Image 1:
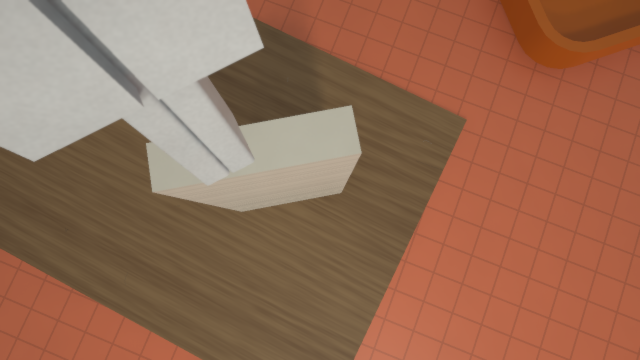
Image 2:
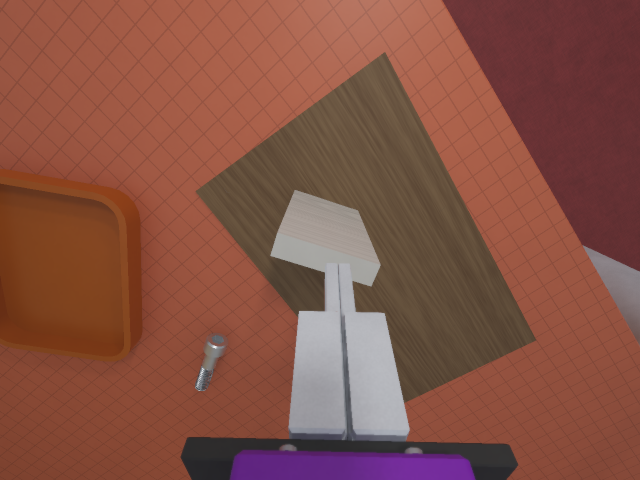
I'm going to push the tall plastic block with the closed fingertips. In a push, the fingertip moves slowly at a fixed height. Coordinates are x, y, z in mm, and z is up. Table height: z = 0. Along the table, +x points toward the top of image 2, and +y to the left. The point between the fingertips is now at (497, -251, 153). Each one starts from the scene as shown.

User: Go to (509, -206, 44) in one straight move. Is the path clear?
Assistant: No.

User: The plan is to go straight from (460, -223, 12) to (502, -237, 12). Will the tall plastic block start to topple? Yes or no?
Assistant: No
